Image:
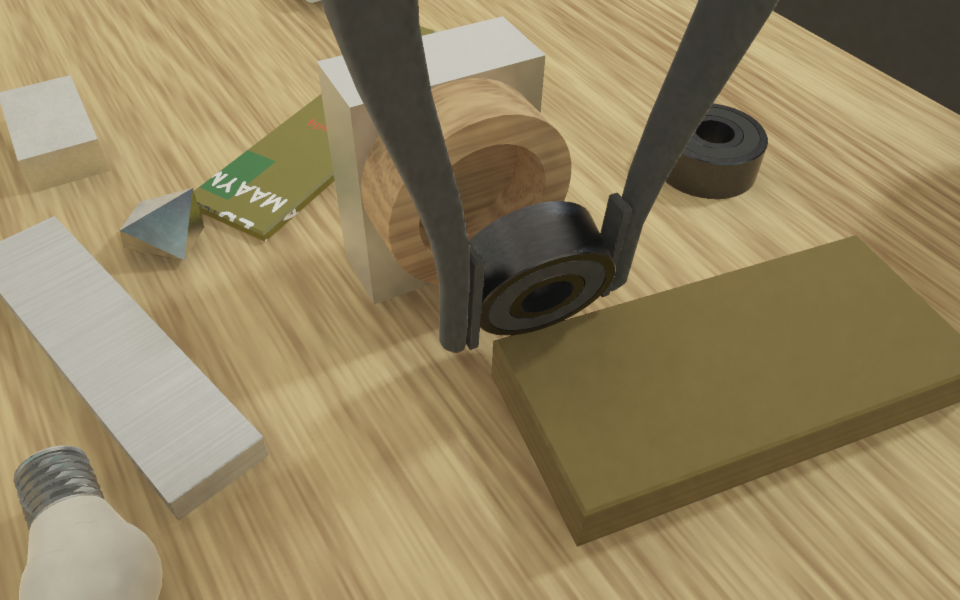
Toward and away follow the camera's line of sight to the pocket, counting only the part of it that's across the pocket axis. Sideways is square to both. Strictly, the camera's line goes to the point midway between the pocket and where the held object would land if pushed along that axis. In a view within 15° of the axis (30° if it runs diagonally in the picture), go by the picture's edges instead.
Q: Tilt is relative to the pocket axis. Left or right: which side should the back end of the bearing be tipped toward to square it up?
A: Right
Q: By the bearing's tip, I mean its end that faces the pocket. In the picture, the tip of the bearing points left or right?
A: right
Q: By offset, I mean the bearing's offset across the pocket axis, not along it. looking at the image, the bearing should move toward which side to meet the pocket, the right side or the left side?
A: the left side
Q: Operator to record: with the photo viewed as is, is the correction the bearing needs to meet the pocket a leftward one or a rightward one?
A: Leftward
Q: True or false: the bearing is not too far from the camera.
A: False
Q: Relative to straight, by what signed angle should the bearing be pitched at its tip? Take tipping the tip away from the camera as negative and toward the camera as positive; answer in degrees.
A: -8°
